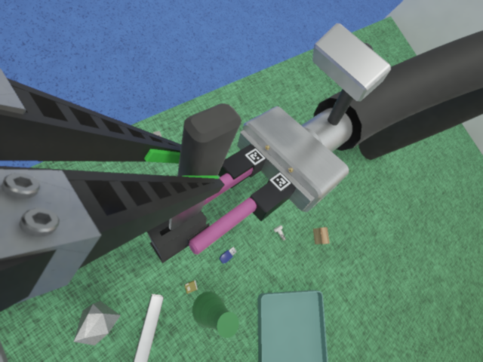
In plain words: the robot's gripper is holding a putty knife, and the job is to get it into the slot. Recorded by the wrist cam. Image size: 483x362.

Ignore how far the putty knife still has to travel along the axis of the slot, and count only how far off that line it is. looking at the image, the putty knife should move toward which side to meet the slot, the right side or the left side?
the left side

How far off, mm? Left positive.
-5.8 mm

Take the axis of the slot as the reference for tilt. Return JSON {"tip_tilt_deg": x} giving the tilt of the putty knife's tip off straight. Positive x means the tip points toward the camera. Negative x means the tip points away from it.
{"tip_tilt_deg": -7}

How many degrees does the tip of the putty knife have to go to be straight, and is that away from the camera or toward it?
7°, toward the camera

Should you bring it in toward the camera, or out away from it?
Out away from it

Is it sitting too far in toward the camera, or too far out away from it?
Too far in toward the camera

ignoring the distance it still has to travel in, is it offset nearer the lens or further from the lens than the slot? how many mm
nearer the lens, 1.5 mm

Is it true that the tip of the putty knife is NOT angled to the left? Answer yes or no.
no
